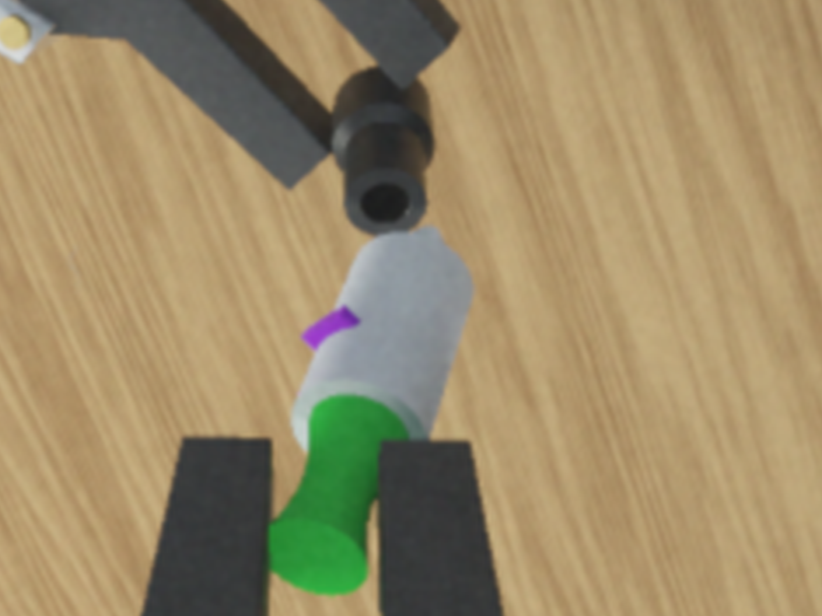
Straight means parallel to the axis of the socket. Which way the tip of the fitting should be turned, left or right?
It should be turned to the left.
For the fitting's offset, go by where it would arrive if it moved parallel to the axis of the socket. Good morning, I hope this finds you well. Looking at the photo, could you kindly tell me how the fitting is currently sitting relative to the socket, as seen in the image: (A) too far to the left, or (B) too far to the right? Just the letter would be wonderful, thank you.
B
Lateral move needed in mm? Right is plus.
-5.1 mm
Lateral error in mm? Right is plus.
5.1 mm
